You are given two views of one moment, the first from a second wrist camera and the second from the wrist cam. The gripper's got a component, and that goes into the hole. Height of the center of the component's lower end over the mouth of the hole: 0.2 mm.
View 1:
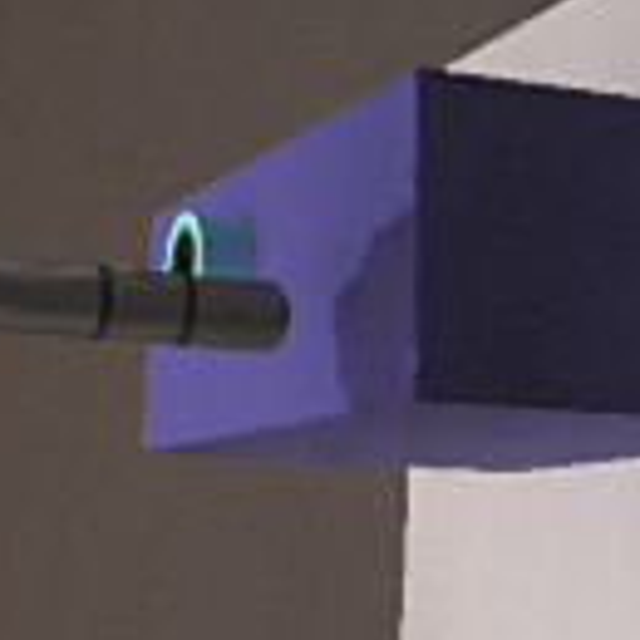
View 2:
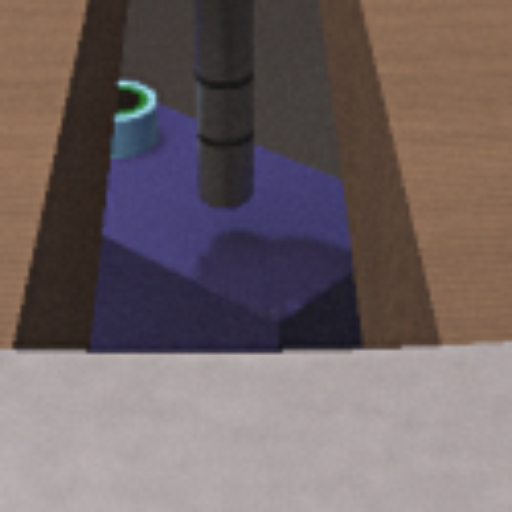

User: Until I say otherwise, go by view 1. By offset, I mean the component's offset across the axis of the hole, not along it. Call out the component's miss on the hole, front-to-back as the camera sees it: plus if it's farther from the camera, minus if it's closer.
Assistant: -27.8 mm
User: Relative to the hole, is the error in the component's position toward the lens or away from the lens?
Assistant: Toward the lens
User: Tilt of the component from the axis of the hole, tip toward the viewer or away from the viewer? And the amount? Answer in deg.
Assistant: 0°
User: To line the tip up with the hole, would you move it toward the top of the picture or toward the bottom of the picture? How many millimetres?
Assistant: Up, 4.2 mm
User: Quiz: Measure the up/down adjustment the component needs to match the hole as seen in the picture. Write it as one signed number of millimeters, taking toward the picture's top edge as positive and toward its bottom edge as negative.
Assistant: +4.2 mm
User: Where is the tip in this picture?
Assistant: (280, 317)
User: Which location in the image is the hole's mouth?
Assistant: (182, 264)
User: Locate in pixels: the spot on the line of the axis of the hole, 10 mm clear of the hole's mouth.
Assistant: (89, 255)
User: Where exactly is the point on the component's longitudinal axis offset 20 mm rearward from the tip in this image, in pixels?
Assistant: (62, 299)
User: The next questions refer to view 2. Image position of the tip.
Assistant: (225, 199)
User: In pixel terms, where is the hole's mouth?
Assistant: (115, 100)
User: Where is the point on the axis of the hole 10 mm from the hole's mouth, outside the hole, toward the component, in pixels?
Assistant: (112, 32)
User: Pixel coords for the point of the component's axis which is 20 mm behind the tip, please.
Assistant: (224, 48)
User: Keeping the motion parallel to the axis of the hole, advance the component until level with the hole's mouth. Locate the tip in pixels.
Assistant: (225, 201)
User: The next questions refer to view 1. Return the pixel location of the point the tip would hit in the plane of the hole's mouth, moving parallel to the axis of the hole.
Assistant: (281, 318)
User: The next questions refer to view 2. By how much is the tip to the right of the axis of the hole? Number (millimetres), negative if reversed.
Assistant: +12.9
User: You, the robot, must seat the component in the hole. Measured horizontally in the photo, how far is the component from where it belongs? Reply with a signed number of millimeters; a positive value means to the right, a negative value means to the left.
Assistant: +12.9 mm
